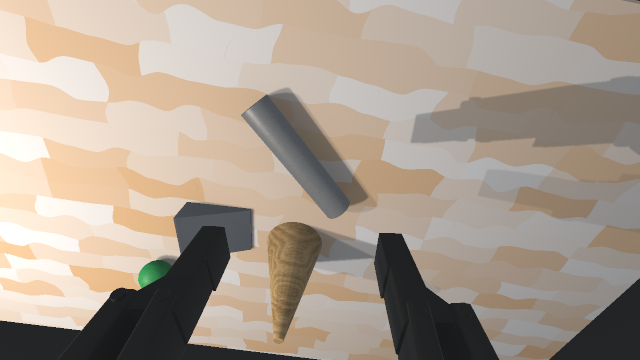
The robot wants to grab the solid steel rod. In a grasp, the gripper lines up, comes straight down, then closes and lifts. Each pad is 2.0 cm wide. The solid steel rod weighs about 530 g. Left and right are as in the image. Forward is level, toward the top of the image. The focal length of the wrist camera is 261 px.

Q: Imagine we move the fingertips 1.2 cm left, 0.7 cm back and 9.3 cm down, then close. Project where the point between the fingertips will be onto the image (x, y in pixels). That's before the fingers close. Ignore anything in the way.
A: (298, 171)

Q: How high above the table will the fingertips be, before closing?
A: 3.4 cm

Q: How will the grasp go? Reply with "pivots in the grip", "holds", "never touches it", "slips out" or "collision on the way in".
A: never touches it
